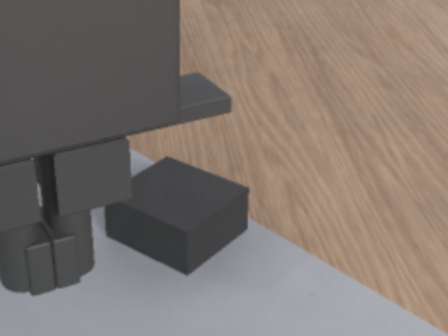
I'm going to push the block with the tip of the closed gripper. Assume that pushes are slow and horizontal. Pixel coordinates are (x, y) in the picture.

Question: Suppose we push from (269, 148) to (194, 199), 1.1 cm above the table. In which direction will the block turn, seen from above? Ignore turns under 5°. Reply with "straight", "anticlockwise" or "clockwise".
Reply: straight
